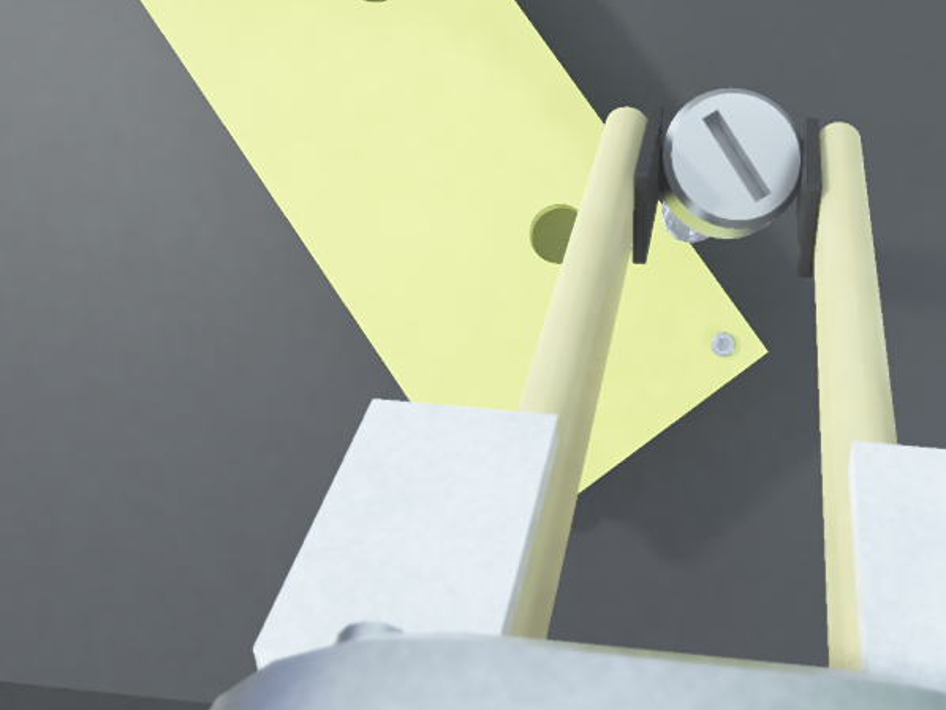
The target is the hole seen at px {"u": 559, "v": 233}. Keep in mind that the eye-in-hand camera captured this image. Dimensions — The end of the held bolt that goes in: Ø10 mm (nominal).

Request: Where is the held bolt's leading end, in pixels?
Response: [690, 213]
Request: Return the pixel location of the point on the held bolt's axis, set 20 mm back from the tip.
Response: [711, 187]
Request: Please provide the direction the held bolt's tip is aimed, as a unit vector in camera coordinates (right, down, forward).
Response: [-0.14, 0.25, 0.96]
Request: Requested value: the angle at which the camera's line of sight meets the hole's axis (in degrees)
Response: 7
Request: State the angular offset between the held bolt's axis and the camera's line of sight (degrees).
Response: 14
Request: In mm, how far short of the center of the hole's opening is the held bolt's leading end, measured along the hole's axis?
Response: Can't tell exactly when looking along the axis: roughly 0 to 17 mm. A look from the side would settle it.
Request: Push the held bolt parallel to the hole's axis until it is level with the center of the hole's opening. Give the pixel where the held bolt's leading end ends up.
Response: [686, 220]
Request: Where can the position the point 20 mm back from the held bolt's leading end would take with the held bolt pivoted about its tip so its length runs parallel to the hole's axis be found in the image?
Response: [698, 197]
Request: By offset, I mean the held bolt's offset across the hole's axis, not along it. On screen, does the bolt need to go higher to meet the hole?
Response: No
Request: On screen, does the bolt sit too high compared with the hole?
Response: Yes
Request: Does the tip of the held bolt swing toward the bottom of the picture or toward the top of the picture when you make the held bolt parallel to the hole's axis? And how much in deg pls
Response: 4° up
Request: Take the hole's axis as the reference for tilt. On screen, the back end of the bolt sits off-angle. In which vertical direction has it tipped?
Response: Up
